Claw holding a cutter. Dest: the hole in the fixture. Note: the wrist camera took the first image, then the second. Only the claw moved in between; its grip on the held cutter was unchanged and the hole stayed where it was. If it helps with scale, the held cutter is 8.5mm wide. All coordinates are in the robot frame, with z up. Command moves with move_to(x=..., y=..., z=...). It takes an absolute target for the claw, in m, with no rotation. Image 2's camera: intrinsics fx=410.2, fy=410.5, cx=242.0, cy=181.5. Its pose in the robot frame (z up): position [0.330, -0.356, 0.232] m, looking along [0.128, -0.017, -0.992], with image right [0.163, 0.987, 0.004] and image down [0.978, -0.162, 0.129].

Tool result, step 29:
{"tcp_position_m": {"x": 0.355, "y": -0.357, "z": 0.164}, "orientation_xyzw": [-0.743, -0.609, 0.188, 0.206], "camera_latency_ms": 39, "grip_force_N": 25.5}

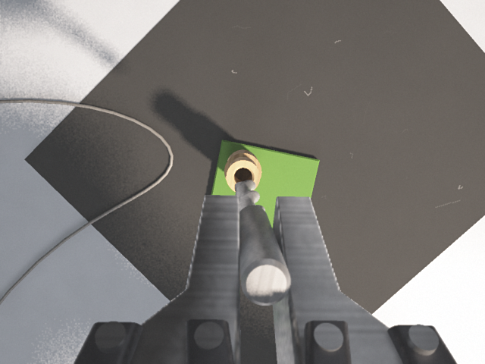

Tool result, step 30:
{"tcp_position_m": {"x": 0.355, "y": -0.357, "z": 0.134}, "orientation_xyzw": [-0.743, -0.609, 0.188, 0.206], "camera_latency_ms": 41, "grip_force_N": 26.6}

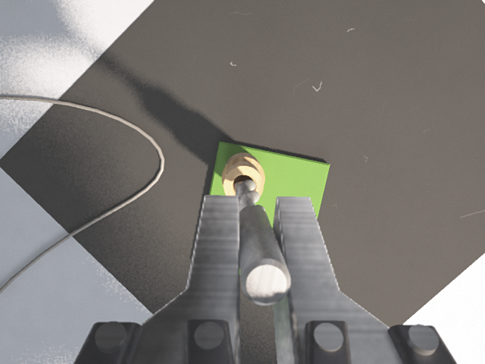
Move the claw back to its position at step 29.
move_to(x=0.355, y=-0.357, z=0.164)

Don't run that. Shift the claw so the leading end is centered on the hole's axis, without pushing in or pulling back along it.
move_to(x=0.355, y=-0.358, z=0.134)
